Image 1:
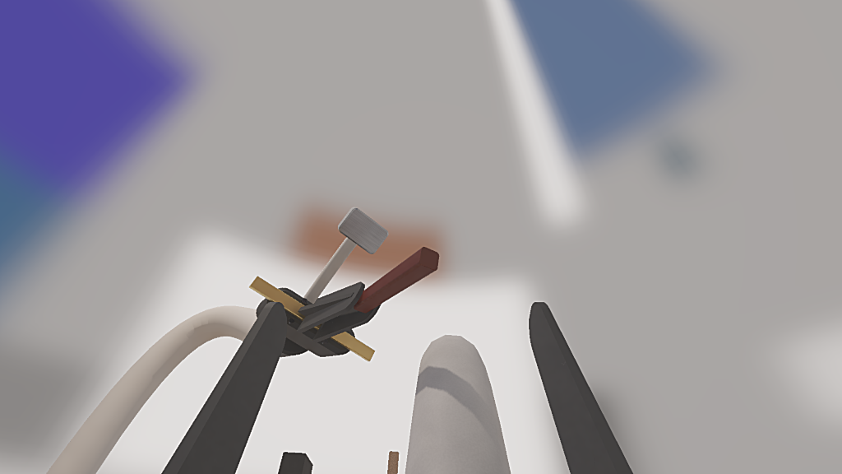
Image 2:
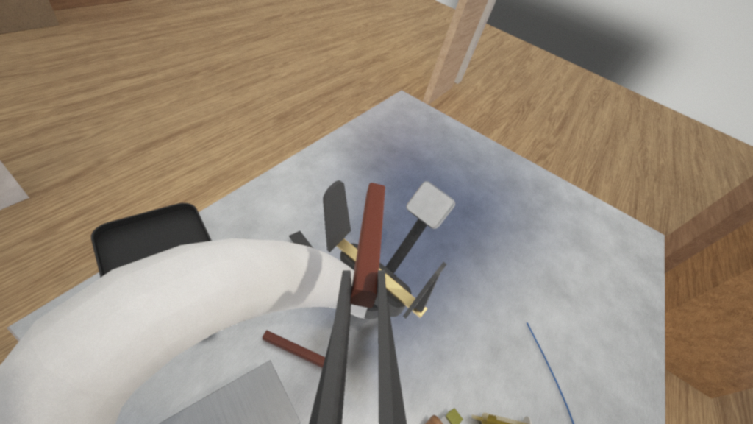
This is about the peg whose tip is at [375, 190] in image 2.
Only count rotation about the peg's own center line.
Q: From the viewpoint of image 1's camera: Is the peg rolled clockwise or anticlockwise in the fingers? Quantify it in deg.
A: 13.8 deg anticlockwise
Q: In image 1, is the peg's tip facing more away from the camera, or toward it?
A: Toward
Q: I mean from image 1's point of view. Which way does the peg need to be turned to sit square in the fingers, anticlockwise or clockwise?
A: Clockwise
